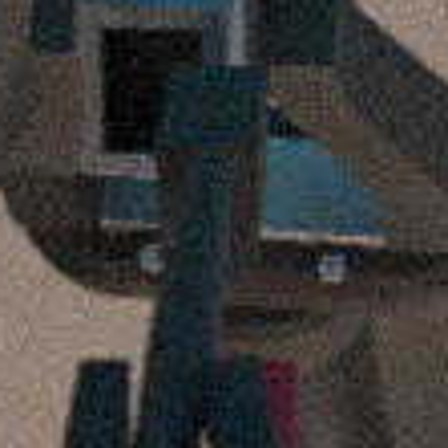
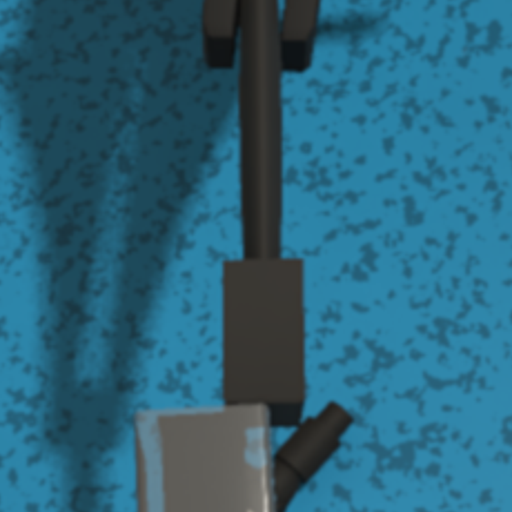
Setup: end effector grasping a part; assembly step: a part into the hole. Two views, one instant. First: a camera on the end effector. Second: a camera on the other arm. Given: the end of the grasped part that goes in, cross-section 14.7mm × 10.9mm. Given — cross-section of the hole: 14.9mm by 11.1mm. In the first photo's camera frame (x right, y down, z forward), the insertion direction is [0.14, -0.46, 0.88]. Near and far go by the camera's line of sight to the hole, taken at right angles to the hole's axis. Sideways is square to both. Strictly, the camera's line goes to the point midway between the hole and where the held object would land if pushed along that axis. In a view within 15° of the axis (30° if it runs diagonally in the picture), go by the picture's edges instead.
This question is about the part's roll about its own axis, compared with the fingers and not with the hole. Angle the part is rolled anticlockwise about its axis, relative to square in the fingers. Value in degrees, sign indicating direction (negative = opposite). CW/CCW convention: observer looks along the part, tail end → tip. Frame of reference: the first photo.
1

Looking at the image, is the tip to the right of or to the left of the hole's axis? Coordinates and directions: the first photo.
Right

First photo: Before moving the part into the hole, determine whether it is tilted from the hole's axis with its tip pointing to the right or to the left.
Left

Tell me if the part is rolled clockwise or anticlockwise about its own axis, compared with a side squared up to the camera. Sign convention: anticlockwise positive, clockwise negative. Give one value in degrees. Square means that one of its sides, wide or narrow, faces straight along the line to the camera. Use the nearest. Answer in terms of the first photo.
8

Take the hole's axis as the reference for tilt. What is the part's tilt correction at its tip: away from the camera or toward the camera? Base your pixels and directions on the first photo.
The tip needs 4° away from the camera.

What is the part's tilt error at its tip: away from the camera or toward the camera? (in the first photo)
The tip is off by 4° toward the camera.
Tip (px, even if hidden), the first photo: (221, 119)
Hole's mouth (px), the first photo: (150, 93)
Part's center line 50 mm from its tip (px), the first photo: (179, 366)
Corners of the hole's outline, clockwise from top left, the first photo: (102, 29), (197, 34), (197, 154), (105, 149)
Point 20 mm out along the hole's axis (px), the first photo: (120, 160)
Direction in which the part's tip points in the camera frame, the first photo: [0.09, -0.53, 0.84]
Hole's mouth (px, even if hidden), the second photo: (203, 431)
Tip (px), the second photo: (263, 415)
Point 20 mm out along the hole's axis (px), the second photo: (196, 301)
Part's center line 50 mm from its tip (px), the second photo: (260, 83)
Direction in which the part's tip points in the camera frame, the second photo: [-0.01, 0.98, -0.19]
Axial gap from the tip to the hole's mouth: 1.0 mm
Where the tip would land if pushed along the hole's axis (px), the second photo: (264, 422)
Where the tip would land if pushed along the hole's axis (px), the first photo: (222, 116)

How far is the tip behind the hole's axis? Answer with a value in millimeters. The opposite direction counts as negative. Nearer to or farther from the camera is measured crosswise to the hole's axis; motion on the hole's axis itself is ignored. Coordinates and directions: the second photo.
-2.4
